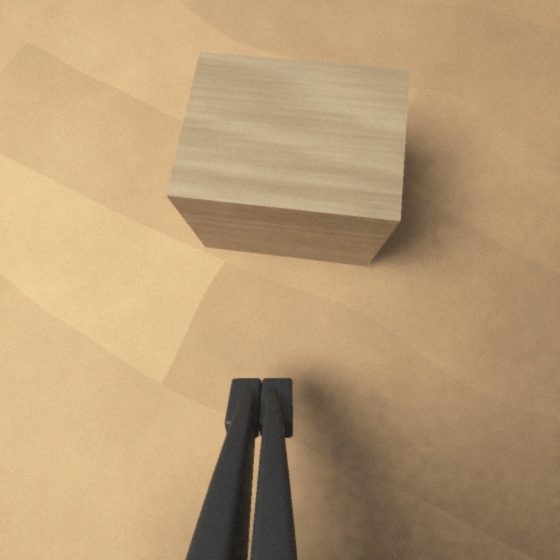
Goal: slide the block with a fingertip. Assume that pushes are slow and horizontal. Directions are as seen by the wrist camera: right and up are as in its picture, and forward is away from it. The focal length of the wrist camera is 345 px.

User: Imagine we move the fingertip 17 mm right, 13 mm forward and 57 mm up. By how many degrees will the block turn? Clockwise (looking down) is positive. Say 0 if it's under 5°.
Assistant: -11

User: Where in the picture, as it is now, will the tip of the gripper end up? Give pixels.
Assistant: (313, 210)

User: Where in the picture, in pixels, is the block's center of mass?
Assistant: (292, 171)

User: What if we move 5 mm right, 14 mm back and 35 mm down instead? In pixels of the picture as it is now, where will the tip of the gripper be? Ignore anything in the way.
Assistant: (280, 530)
